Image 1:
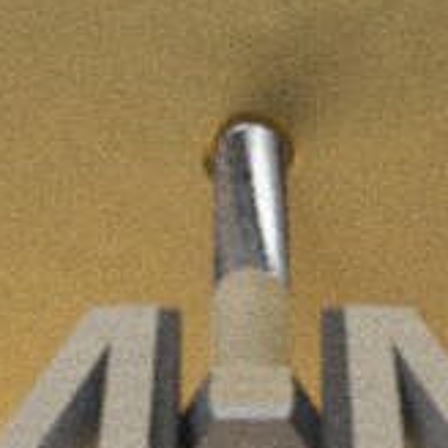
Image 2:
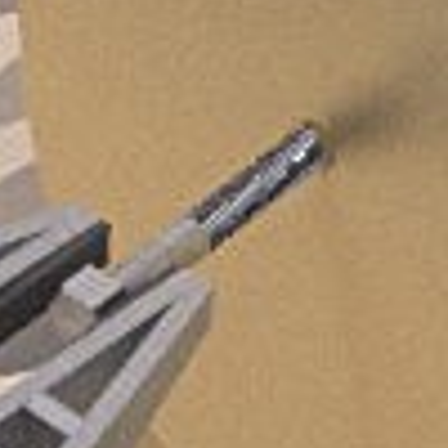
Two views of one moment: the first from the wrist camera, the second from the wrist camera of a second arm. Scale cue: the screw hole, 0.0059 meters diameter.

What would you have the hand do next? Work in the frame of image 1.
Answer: Swing the held bolt's back end 7.5° to the left and 2.1° toward the viewer, pivoting on its leading end. Then guide it straight in.
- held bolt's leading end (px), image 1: [251, 154]
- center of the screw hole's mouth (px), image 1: [252, 156]
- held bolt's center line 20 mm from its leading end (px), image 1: [251, 306]
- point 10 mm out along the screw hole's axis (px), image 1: [234, 218]
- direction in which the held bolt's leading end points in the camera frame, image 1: [0.00, -0.35, 0.94]
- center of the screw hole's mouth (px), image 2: [312, 148]
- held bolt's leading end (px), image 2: [309, 147]
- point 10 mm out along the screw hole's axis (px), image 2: [245, 183]
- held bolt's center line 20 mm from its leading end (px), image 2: [189, 239]
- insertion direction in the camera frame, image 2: [0.72, -0.35, 0.60]
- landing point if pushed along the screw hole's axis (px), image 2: [312, 145]
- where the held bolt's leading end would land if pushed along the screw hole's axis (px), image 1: [252, 151]
